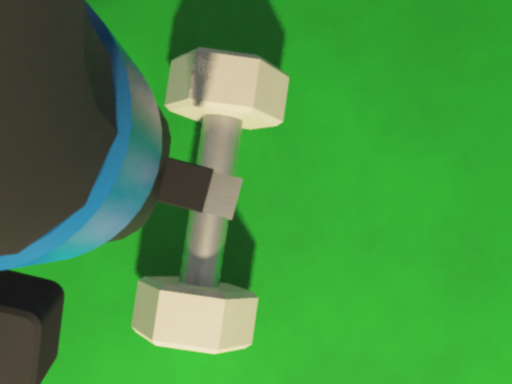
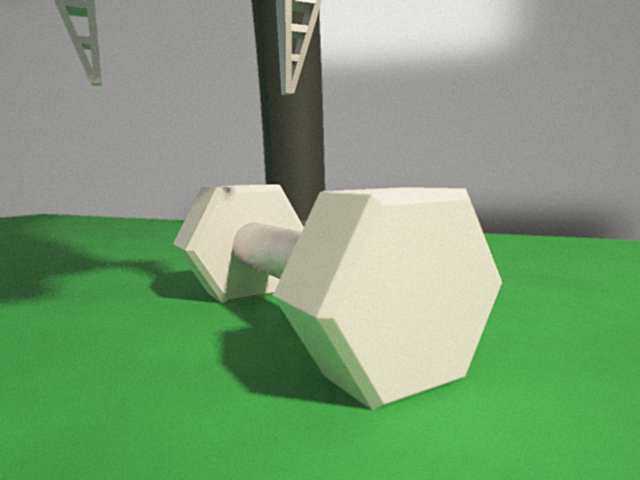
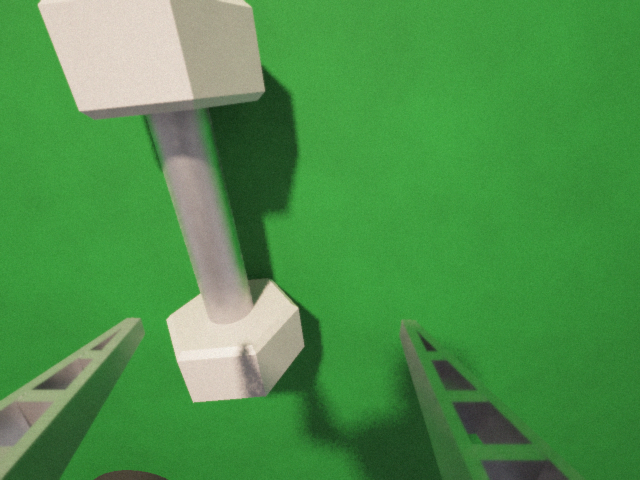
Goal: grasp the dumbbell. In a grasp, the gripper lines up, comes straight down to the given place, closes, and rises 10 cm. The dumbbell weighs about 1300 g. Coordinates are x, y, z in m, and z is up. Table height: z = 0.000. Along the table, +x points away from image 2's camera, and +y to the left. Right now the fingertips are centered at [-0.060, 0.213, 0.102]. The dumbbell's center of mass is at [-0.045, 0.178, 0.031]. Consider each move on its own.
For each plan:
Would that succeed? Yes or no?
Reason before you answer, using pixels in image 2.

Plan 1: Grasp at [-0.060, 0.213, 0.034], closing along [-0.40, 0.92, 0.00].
Open fingertips: [118, 267] and [289, 251]
Their height above the table: 0.034 m
Way in: a finger hits the dumbbell at [297, 231].
Answer: No

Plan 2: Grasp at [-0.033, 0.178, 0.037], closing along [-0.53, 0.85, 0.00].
Open fingertips: [227, 247] and [357, 233]
Their height above the table: 0.037 m
Way in: clear.
The fingers overlap it by 0.006 m from their tips.
They meet a corner or a slope.
That's too steep for friction to hold.
Answer: No
